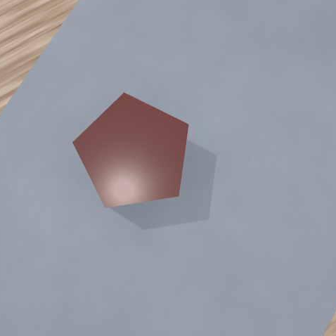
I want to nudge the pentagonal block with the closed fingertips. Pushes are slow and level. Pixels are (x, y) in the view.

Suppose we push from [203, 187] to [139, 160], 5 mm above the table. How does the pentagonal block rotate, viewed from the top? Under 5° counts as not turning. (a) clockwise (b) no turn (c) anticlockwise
b
